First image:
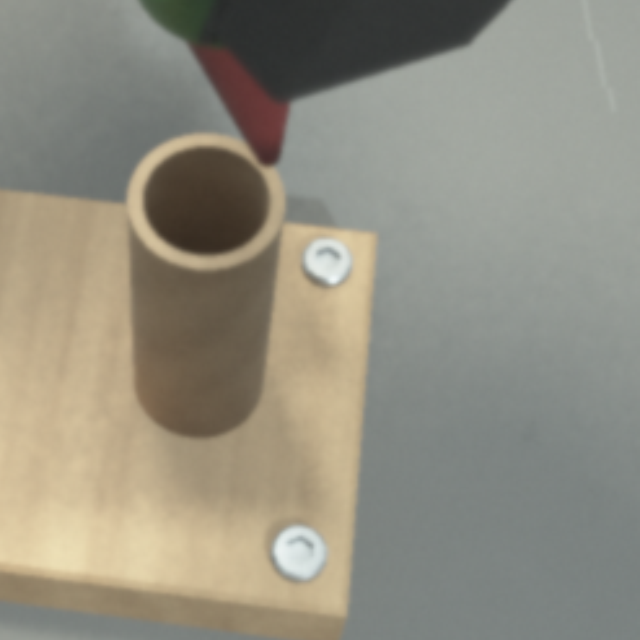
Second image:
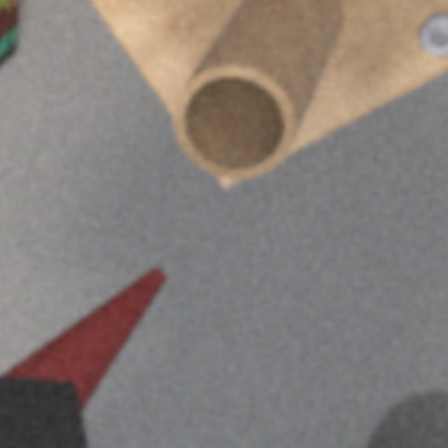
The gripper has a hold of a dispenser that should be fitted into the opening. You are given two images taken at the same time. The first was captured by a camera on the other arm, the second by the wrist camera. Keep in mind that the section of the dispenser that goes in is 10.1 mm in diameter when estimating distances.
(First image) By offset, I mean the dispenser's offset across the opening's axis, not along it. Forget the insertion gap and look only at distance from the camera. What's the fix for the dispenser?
Move it away from the camera.
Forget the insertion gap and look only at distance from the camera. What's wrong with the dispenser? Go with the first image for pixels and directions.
Too close to the camera.
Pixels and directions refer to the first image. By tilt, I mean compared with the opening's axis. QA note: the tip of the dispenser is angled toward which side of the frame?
Right
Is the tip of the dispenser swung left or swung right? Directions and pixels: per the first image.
It's swung right.
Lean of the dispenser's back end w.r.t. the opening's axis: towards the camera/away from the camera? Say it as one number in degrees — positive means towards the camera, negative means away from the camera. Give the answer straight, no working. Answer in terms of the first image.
11
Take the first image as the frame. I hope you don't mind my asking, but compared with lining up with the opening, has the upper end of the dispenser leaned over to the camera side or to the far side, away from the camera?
Camera side
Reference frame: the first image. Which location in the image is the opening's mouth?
(206, 199)
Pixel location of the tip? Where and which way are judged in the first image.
(268, 155)
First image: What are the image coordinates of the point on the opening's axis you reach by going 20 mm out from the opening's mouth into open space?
(212, 71)
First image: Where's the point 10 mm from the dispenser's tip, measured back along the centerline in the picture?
(258, 103)
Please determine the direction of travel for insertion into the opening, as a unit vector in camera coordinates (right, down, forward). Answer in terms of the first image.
[0.00, 0.52, 0.85]
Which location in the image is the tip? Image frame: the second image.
(158, 275)
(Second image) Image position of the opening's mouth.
(233, 123)
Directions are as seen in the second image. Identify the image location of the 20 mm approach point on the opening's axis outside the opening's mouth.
(190, 202)
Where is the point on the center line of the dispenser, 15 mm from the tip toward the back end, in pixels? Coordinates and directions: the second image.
(86, 350)
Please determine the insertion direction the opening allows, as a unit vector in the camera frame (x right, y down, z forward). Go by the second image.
[0.38, -0.52, 0.76]
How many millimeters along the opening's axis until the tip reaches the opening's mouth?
20.8 mm
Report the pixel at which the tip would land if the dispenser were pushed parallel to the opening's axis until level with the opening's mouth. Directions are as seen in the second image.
(204, 188)
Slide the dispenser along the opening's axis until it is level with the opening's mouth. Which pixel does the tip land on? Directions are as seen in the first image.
(255, 282)
